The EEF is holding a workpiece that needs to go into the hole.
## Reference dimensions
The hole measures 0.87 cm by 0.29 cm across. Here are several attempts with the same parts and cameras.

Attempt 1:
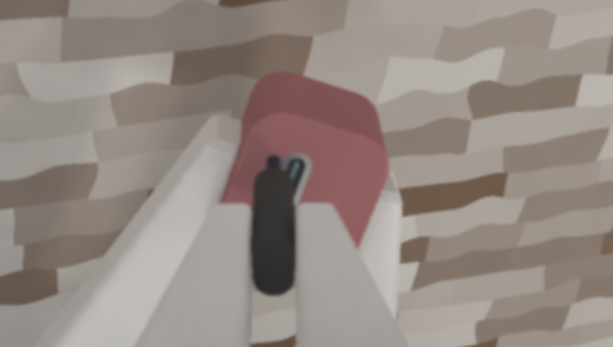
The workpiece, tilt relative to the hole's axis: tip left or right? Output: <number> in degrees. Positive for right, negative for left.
0.0
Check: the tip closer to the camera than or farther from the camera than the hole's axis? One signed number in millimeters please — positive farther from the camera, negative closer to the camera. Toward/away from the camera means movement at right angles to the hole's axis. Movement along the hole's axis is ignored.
-0.8
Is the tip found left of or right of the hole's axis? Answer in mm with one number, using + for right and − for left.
-2.7
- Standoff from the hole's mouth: 0.1 mm

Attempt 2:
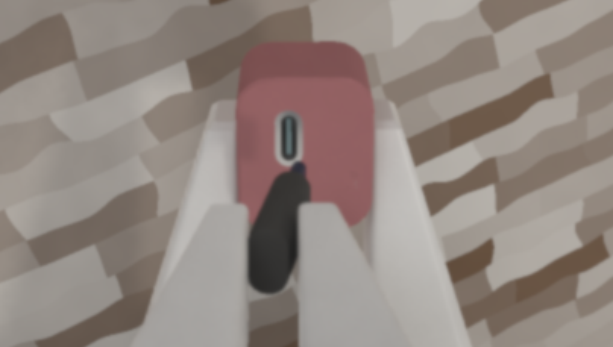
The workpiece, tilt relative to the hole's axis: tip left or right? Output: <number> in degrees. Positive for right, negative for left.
9.7
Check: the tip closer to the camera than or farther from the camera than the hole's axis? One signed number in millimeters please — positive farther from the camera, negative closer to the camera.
2.2
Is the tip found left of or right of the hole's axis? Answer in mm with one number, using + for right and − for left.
1.5
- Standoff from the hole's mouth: 13.7 mm

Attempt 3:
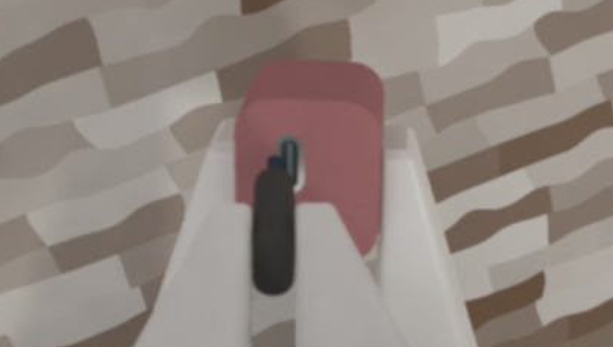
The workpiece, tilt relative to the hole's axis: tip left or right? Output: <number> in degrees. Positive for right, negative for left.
-6.3
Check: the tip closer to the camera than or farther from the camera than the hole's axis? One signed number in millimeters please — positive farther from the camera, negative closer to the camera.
2.1
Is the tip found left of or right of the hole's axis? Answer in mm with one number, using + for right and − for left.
-1.8
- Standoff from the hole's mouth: 2.0 mm
